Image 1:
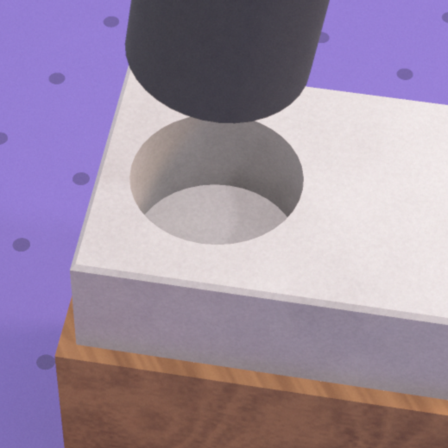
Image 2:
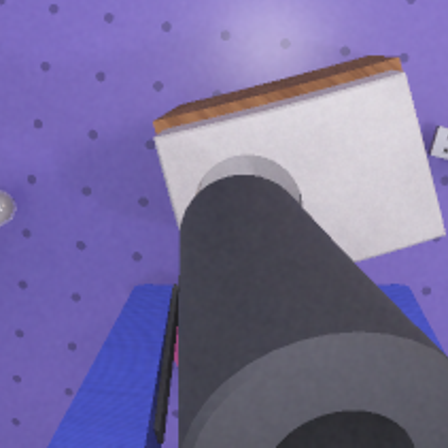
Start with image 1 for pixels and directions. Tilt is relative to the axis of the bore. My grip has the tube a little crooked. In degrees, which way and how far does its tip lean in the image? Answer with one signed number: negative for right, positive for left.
7.5°

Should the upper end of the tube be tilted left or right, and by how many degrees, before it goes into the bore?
Left, 7.5 degrees
